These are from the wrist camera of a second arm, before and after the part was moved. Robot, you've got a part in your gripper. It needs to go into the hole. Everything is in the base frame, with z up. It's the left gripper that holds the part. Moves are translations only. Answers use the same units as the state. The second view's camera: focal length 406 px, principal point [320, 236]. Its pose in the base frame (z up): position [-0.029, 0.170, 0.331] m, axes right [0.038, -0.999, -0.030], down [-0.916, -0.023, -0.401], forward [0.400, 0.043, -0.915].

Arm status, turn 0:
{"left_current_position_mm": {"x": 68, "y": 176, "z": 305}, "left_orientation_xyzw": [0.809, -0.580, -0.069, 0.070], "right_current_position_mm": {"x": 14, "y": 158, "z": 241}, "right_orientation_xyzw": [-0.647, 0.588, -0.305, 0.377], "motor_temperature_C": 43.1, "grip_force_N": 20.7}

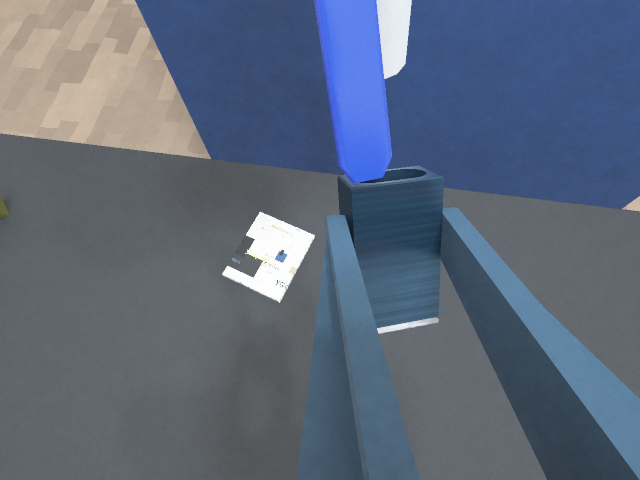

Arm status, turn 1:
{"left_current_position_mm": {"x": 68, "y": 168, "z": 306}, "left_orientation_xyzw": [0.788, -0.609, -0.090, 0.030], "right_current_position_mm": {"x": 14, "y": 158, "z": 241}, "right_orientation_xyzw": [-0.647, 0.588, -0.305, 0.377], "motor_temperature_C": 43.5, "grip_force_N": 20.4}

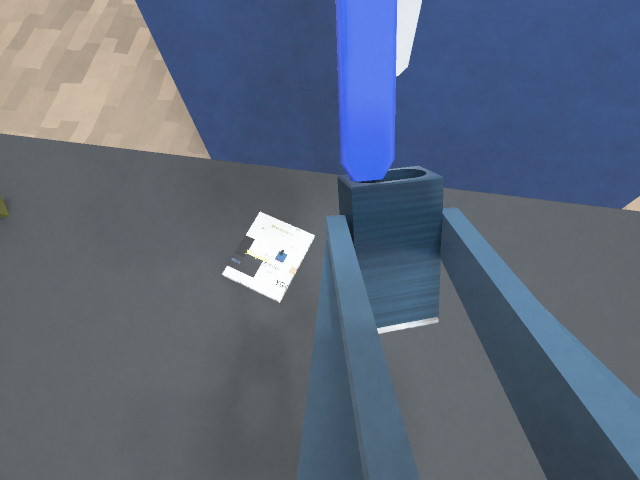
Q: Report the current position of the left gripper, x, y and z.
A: {"x": 68, "y": 168, "z": 306}

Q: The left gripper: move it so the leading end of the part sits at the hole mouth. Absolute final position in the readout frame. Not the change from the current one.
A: {"x": 71, "y": 163, "z": 302}

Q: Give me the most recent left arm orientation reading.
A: [0.788, -0.609, -0.090, 0.030]
